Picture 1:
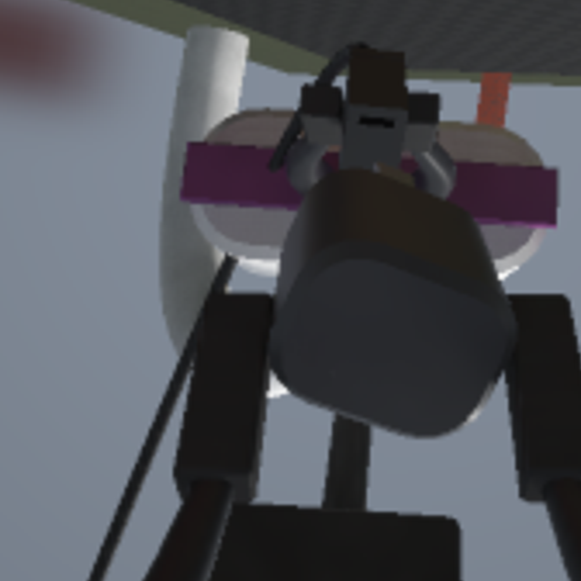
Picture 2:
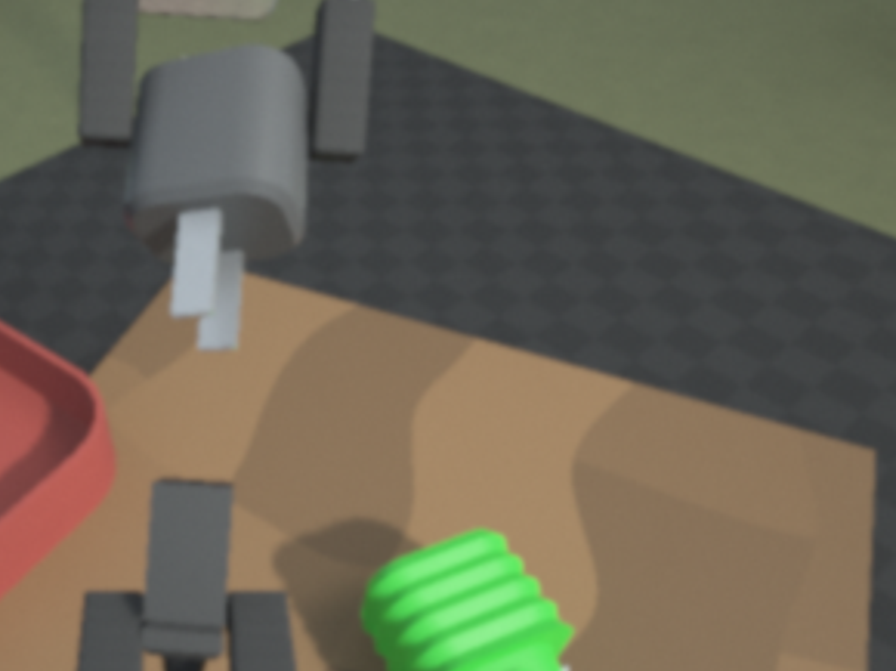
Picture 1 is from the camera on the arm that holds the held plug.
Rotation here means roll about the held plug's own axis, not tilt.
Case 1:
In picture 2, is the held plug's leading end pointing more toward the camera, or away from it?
Toward

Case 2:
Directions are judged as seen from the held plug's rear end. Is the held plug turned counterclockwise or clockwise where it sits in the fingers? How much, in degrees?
Clockwise, 23.4 degrees

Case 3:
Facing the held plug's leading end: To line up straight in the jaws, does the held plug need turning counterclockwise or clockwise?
Clockwise
